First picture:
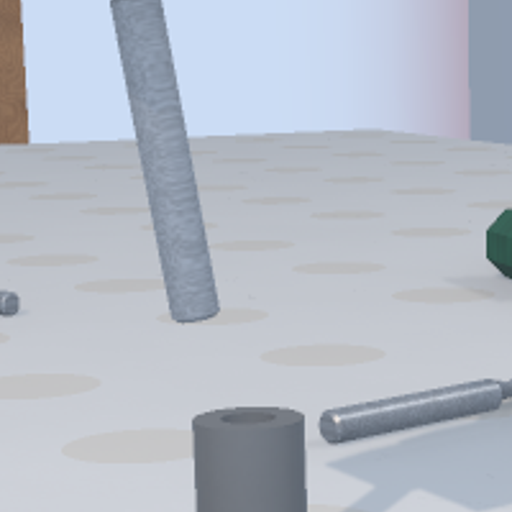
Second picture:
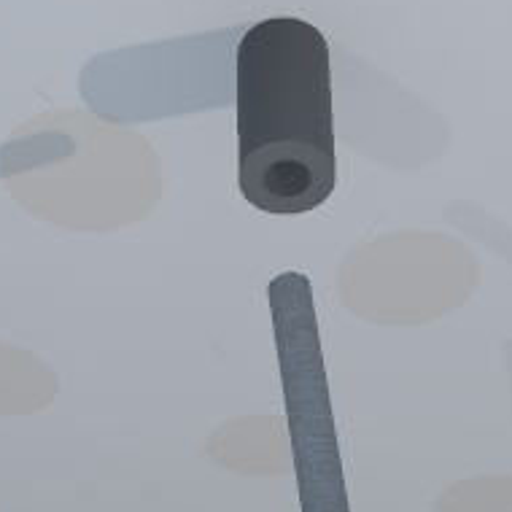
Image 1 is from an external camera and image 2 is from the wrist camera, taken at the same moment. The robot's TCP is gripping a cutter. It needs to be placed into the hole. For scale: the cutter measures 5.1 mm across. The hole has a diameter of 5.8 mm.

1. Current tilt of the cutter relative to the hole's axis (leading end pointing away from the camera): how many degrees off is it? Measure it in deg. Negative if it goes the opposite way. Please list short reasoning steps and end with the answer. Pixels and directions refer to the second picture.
Leading end at (288, 283)
20 mm back along its center line: (312, 430)
If it were straight, that would be at (292, 423)
The difference has a component of 9.3 px further from the camera
At about 4.99 px/mm, that's 9.3 / 4.99 = 1.9 mm
Its rear end leans asin(1.9 / 20) = 5° that way, so its leading end points nearer to the camera
=> -5
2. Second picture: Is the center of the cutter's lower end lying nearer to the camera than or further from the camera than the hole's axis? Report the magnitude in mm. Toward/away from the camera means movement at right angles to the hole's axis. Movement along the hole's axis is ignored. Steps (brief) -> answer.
The second picture: leading end at (288, 283), hole at (286, 179)
The first picture: leading end at (196, 318), hole at (248, 417)
Let g be the gap along the axis, d the offset away from the second picture's camera, and s the offset to the right in the second picture
s ≈ -0.2 mm
In the second picture it looks 11.8 mm out along the axis: 0.69 g + 0.72 d = 11.8
In the first picture it looks 10.7 mm out along the axis: 0.98 g + 0.13 d - 0.16 s = 10.7
Solving: g = 10.0 mm, d = 6.8 mm
=> Further, 6.8 mm
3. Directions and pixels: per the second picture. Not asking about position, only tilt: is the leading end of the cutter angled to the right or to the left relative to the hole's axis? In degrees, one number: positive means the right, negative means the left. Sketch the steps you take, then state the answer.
Leading end at (288, 283)
20 mm back along its center line: (312, 430)
If it were straight, that would be at (292, 423)
The difference has a component of 19.6 px to the right
At about 8.99 px/mm, that's 19.6 / 8.99 = 2.2 mm
Its rear end leans asin(2.2 / 20) = 6° that way, so its leading end points to the left
=> -6
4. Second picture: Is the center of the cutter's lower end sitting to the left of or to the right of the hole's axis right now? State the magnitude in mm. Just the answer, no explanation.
Left, 0.2 mm
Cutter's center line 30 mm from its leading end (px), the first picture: (141, 31)
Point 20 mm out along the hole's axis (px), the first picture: (241, 226)
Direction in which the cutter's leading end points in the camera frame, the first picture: [0.14, 0.96, 0.25]
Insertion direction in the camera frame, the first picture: [0.01, 0.98, 0.20]
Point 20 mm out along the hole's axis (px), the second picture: (291, 312)
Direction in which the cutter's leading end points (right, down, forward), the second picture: [-0.13, -0.92, 0.38]
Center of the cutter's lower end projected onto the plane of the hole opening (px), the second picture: (286, 220)
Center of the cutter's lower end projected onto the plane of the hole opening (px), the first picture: (200, 411)
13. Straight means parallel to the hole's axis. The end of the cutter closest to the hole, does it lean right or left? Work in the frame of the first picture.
It leans right.
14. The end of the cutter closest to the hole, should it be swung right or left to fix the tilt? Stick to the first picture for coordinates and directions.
It should be swung left.
